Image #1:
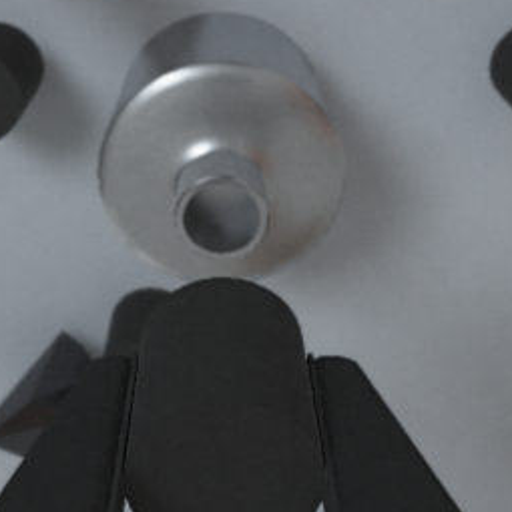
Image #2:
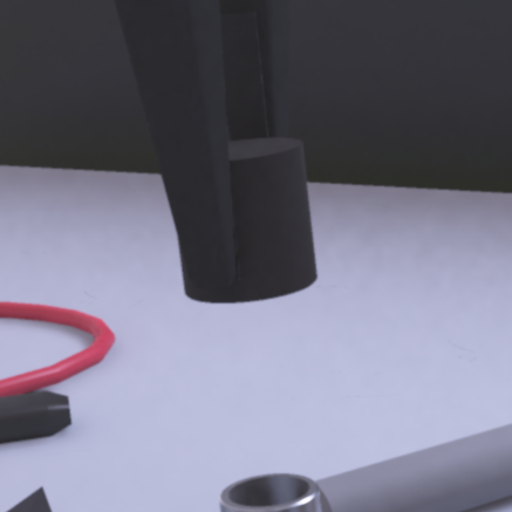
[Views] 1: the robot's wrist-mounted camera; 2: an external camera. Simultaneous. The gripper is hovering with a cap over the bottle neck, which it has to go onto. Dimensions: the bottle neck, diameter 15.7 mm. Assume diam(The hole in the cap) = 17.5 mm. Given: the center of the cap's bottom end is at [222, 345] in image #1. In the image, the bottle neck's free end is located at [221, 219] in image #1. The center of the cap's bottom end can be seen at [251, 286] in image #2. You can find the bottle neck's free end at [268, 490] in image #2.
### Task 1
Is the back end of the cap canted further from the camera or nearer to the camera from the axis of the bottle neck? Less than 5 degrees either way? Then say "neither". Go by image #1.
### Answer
neither
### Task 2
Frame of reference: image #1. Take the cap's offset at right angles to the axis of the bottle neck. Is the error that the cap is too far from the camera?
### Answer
No
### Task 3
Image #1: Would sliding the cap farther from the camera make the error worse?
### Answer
No
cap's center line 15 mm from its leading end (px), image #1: [223, 437]
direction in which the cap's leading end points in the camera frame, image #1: [0.00, -0.32, 0.95]
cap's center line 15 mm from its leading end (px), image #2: [239, 189]
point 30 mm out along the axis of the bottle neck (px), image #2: [249, 304]
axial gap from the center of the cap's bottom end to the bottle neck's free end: 33 mm
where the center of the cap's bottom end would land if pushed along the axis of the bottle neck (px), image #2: [272, 491]
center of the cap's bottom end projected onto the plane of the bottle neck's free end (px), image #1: [221, 215]
